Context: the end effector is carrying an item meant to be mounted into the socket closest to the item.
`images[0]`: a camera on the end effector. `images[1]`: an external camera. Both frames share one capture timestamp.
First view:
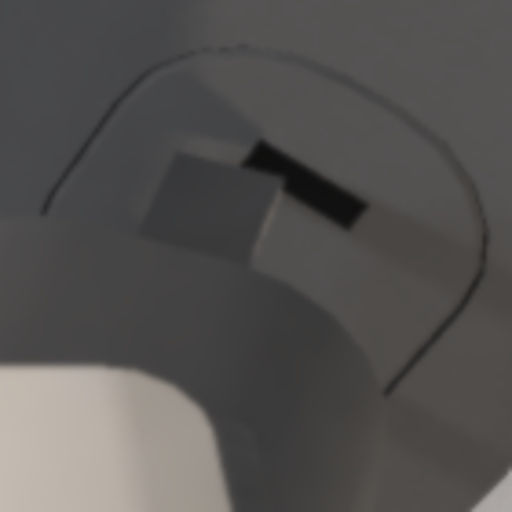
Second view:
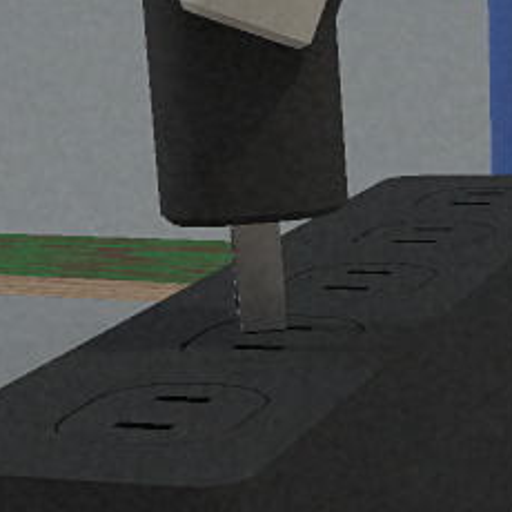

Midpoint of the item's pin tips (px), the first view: [218, 256]
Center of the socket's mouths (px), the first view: [251, 252]
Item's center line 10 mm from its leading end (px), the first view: [172, 359]
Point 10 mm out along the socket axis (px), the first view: [211, 356]
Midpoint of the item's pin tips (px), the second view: [261, 323]
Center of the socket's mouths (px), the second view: [273, 337]
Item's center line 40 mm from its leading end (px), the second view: [239, 39]
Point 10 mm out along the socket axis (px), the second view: [270, 268]
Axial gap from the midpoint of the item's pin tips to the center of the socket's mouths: 2.0 mm
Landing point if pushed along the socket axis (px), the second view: [262, 337]
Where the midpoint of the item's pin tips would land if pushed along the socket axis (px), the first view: [226, 236]
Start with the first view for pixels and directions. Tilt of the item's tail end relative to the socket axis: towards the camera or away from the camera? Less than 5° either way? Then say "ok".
ok
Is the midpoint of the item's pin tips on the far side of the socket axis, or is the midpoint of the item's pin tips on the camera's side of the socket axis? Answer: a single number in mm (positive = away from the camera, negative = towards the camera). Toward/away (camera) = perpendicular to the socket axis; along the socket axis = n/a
-0.4
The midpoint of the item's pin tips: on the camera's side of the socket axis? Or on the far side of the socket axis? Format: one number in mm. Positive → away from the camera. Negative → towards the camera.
-0.4
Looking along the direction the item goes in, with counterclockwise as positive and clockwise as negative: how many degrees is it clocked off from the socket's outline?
23°
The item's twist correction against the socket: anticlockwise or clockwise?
The twist correction is clockwise.
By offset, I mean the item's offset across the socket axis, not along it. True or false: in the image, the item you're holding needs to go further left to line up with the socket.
False
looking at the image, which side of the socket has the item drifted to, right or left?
left
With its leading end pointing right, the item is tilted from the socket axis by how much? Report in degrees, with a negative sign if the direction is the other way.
+1
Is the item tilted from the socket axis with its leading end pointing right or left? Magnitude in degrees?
Right, 1°
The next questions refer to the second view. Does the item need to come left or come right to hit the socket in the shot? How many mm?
Right, 1.6 mm
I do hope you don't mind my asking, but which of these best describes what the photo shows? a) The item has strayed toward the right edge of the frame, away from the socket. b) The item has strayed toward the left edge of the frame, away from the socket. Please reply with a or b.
b
